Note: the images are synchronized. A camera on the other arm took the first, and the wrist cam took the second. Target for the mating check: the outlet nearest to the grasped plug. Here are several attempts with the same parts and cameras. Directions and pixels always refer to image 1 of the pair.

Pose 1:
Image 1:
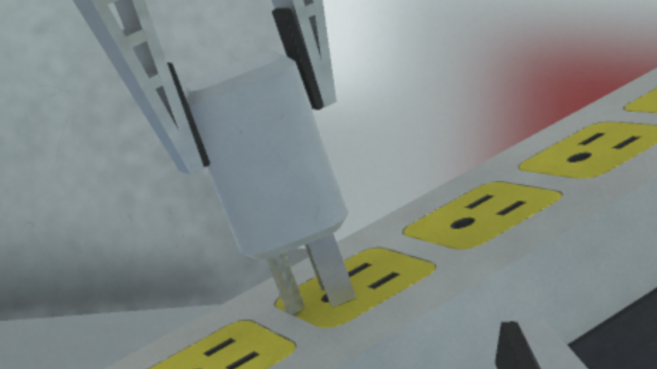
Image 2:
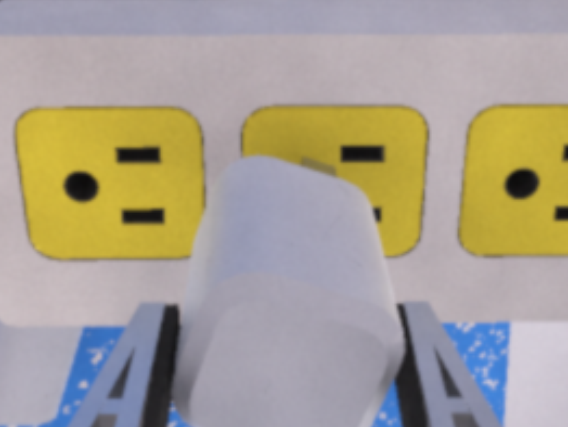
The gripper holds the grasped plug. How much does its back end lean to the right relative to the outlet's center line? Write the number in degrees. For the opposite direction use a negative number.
-0.3
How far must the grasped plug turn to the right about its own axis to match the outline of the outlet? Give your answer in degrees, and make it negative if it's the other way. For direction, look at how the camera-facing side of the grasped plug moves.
19.6
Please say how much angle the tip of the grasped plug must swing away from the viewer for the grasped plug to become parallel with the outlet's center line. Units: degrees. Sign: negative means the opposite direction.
2.1
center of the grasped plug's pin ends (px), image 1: (319, 302)
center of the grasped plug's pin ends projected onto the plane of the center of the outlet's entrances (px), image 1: (319, 303)

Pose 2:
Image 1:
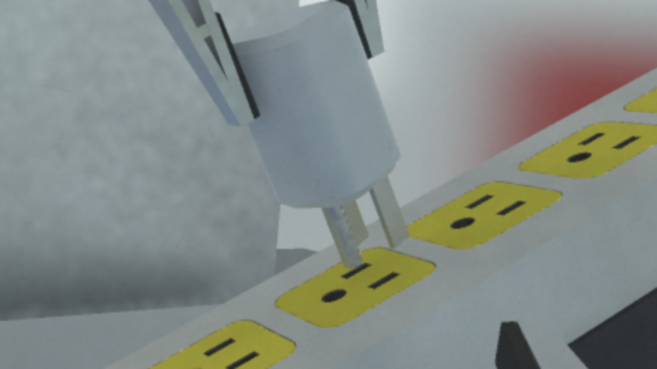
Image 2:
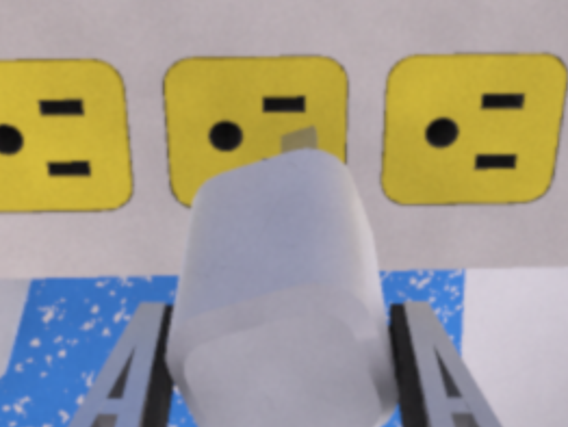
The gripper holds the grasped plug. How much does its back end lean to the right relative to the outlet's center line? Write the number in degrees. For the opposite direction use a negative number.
-1.7
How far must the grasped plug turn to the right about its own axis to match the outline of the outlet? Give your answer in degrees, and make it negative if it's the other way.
-19.3
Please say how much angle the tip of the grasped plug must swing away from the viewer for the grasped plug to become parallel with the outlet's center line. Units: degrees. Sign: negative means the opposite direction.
-0.8
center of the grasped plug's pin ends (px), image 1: (368, 253)
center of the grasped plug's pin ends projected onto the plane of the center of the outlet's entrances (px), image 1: (377, 279)

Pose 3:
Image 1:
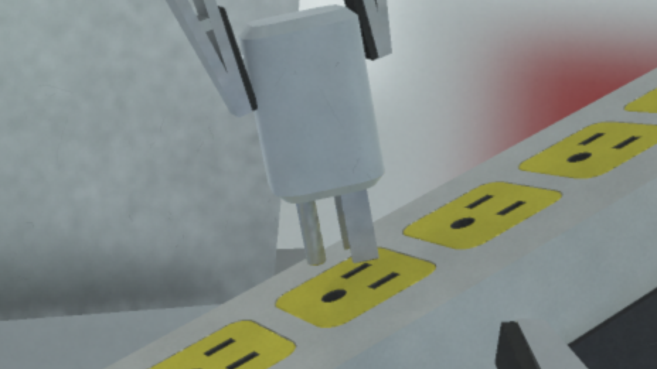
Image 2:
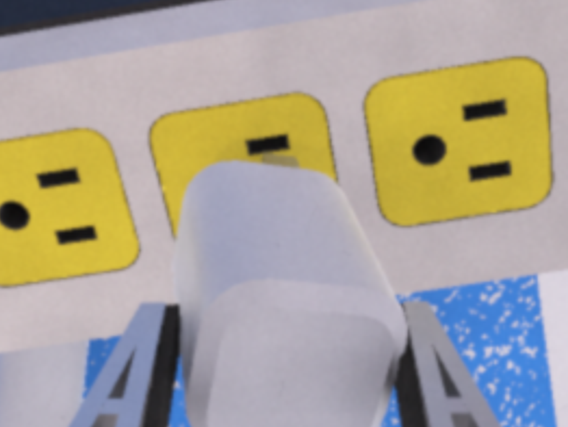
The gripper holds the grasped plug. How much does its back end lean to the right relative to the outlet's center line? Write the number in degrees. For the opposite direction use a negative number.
8.5
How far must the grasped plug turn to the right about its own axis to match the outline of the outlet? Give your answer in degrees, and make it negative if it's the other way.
21.5
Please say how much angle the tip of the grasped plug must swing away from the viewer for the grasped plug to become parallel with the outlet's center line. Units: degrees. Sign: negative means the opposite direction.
3.9
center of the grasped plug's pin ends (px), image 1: (340, 258)
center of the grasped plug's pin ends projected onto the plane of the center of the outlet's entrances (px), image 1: (349, 283)

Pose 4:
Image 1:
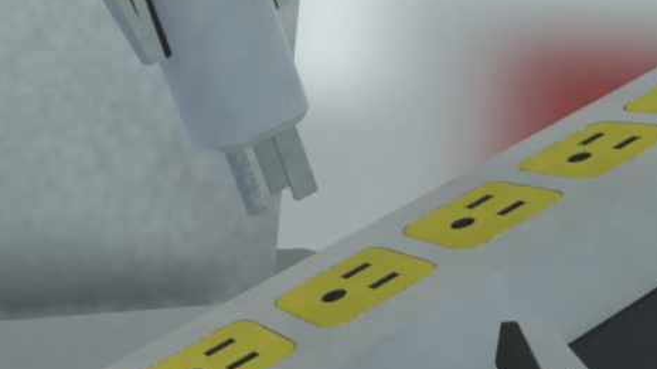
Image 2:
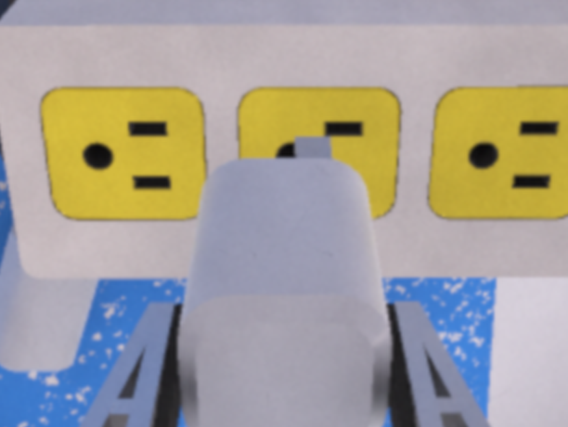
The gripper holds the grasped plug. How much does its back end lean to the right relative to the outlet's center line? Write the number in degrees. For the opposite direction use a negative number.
0.0
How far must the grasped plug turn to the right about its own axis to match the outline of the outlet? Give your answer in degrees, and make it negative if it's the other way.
0.0
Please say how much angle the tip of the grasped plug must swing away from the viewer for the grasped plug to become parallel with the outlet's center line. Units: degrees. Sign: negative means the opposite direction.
0.0
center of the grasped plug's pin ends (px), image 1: (277, 201)
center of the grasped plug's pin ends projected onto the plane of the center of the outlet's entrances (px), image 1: (309, 290)
